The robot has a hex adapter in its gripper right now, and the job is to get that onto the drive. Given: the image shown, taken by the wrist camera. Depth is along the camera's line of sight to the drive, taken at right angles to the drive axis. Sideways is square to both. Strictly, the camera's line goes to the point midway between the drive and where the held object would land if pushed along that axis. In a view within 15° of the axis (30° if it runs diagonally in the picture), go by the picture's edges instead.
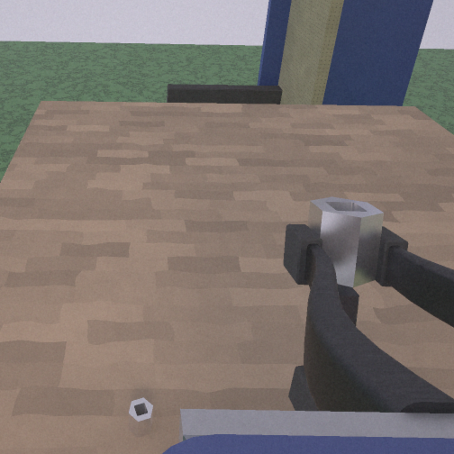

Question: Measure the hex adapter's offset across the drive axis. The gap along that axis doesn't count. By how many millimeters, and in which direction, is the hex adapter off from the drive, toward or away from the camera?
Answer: 6 mm away from the camera
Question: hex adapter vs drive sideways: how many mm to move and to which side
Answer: 1 mm, right
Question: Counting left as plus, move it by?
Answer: -1 mm
